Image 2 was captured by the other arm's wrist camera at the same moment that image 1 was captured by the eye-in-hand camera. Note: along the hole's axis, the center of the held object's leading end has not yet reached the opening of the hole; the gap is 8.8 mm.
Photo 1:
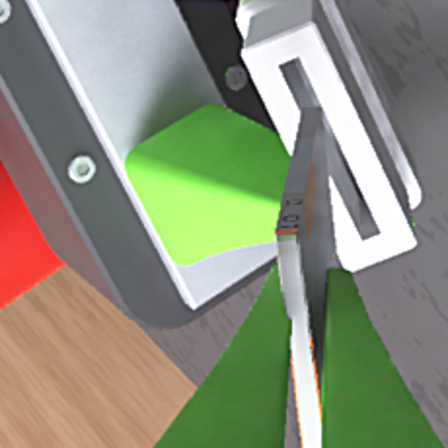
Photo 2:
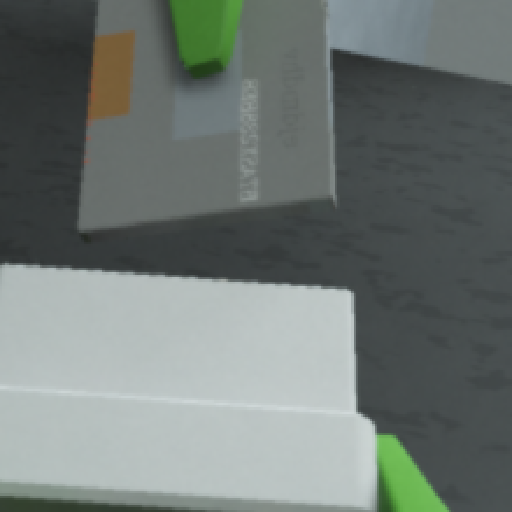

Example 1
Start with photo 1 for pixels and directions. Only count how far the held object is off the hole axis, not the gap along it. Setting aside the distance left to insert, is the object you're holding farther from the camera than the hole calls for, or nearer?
Farther
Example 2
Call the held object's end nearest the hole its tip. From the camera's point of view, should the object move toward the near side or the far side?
Toward the near side.
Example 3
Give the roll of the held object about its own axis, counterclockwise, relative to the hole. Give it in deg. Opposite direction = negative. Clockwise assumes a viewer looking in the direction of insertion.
-17
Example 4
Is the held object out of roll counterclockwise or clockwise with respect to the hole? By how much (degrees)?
17° clockwise
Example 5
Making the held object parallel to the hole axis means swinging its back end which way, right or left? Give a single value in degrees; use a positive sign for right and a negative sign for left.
3
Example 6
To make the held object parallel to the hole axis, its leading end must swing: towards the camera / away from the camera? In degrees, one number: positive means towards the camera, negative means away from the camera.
0
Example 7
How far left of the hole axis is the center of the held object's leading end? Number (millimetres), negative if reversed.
1
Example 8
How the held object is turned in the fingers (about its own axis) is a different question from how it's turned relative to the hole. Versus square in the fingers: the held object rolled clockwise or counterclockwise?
Counterclockwise
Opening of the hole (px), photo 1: (330, 151)
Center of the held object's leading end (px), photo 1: (323, 205)
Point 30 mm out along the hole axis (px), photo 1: (331, 267)
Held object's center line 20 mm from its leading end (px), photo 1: (310, 289)
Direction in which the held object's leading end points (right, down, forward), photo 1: [0.07, -0.32, 0.95]
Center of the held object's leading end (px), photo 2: (205, 221)
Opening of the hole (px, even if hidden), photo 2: (173, 307)
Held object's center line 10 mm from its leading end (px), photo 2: (207, 140)
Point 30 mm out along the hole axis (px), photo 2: (188, 77)
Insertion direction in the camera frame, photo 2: [-0.05, 0.73, -0.68]
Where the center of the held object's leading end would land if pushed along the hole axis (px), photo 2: (201, 295)
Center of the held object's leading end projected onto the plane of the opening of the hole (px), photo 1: (323, 175)
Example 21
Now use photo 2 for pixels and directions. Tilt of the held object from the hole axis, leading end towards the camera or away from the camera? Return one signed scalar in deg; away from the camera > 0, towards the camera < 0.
3
